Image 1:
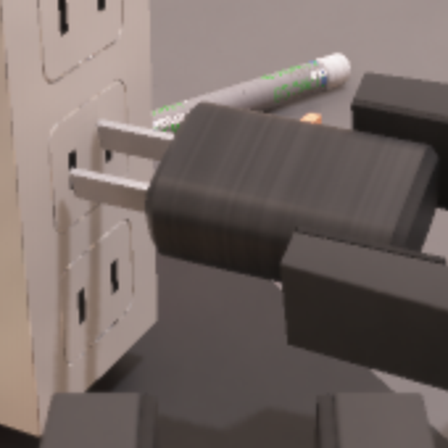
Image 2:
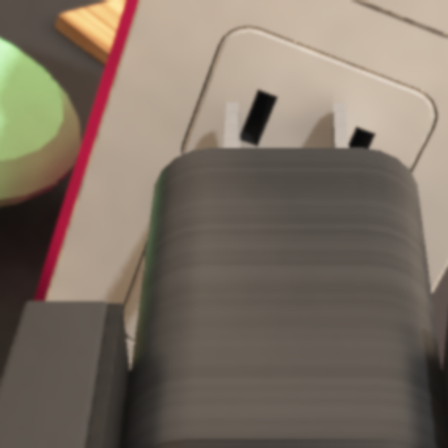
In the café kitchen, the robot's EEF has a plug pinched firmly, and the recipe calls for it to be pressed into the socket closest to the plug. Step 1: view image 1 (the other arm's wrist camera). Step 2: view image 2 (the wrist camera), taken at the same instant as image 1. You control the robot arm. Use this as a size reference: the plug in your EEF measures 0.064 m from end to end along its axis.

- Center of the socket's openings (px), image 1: (90, 156)
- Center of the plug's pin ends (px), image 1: (86, 157)
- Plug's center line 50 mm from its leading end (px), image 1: (344, 212)
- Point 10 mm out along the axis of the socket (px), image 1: (137, 167)
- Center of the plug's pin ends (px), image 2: (286, 123)
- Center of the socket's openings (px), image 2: (306, 136)
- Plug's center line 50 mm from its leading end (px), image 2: (286, 416)
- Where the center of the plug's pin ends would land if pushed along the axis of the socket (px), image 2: (286, 119)
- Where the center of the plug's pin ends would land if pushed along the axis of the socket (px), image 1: (82, 156)
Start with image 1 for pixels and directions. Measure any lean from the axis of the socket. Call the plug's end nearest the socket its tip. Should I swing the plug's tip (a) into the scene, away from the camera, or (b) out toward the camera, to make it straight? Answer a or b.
a
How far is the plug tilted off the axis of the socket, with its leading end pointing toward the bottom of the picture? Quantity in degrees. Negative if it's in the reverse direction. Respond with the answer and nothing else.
2
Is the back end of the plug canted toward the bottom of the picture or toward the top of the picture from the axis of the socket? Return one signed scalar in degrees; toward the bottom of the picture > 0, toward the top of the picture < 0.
-2
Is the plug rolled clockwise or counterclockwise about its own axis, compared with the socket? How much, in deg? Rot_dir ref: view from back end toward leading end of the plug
Counterclockwise, 20 degrees
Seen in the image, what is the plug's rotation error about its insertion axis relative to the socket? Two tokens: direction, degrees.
anticlockwise 20
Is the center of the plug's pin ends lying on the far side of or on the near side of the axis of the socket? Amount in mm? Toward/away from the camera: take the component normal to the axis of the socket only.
Near side, 3 mm
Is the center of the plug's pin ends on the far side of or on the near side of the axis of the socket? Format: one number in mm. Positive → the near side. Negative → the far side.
3
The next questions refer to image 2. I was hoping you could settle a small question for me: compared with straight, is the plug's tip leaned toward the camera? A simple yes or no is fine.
Yes
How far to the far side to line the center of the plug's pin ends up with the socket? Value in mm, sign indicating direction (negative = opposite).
2
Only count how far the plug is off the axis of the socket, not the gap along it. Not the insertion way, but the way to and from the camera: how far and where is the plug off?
2 mm too close to the camera
